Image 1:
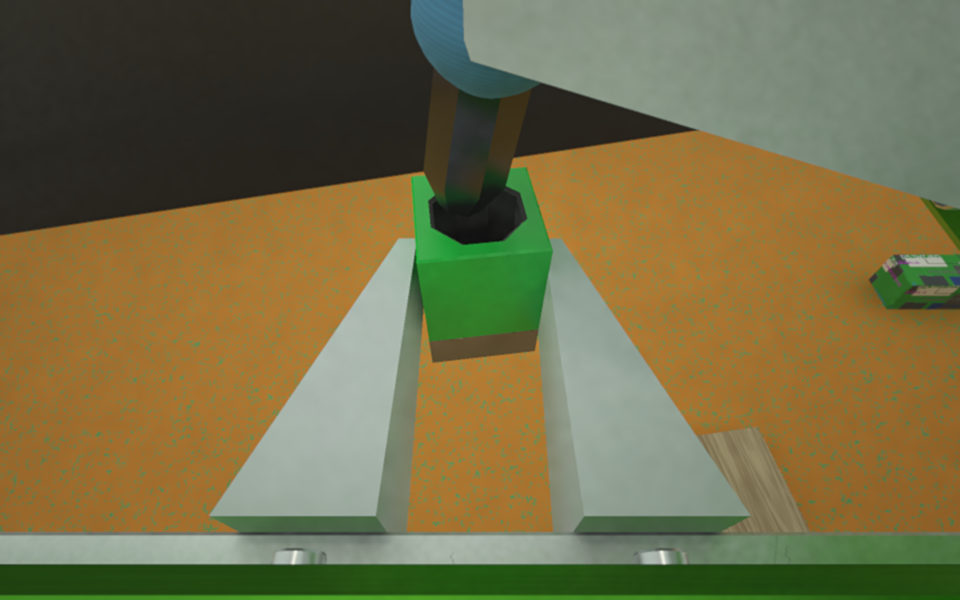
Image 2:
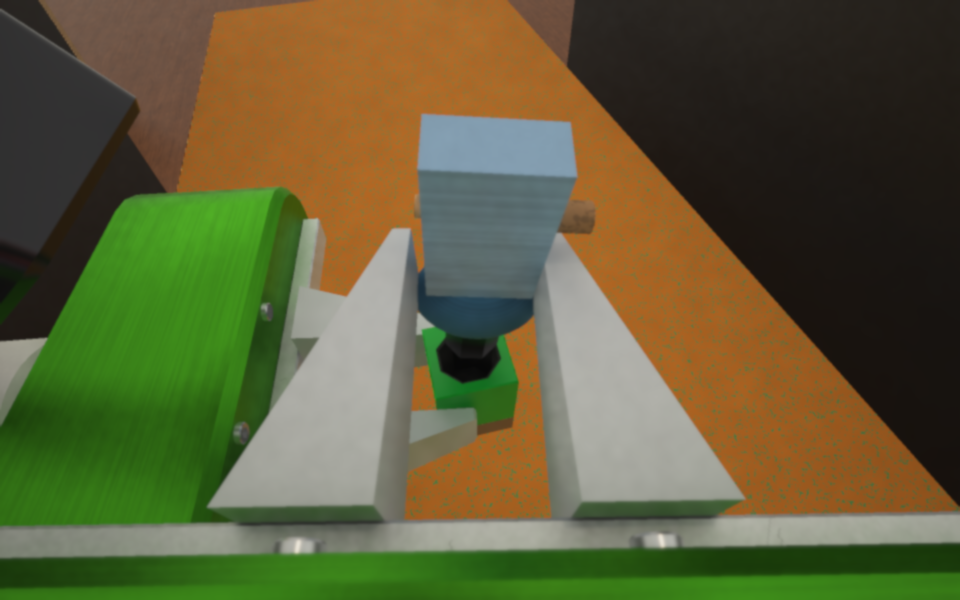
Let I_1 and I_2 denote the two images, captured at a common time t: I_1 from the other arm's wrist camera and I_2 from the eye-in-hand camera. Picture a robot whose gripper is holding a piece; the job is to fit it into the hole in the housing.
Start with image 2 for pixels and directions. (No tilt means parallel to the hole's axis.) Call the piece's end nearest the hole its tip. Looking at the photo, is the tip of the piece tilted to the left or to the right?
To the left.
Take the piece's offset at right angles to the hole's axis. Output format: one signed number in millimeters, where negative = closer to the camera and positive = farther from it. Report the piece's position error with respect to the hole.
2.8
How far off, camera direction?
2.8 mm too far from the camera.
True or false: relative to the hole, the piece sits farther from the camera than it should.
True
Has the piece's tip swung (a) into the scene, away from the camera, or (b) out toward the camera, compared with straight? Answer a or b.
a
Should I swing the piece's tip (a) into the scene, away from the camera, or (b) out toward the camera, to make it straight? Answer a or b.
b
